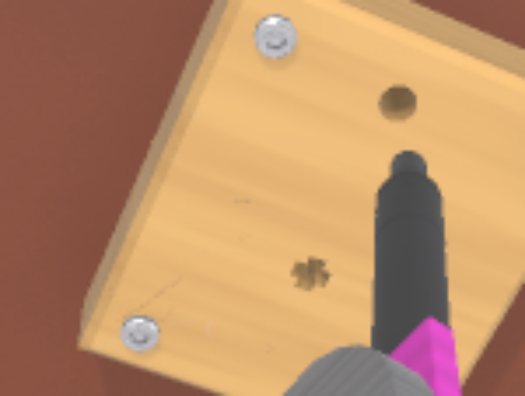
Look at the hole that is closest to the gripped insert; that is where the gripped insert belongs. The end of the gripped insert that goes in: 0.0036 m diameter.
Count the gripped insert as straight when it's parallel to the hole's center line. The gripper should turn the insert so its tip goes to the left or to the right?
So the tip goes to the left.

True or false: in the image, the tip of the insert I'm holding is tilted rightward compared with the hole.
True

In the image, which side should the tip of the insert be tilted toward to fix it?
Left

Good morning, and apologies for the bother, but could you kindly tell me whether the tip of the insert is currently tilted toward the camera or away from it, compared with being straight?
Away

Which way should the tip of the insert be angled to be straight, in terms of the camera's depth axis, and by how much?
Toward the camera, 8°

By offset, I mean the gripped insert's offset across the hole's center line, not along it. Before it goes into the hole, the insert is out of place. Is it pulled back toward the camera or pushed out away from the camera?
Pushed out

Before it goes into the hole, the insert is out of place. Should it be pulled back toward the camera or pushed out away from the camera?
Pulled back
